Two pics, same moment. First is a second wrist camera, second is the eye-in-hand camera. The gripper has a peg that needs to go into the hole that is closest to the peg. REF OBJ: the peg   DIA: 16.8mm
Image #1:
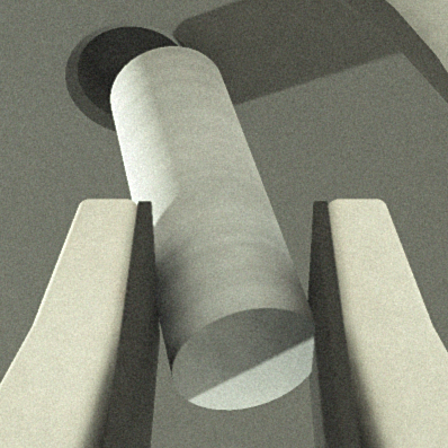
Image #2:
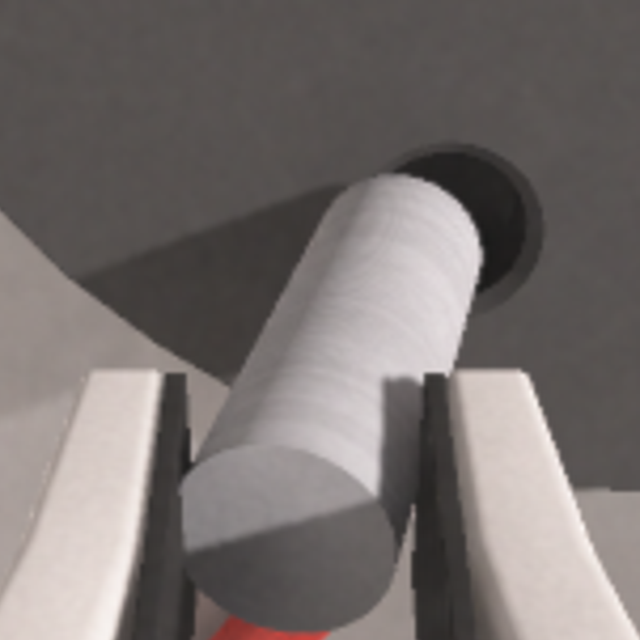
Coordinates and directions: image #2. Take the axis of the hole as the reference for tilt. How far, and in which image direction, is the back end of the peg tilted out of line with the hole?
13° to the left

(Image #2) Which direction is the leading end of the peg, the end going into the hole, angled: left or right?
right

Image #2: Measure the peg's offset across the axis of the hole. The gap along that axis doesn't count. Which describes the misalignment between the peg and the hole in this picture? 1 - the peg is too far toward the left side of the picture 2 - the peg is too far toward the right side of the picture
1
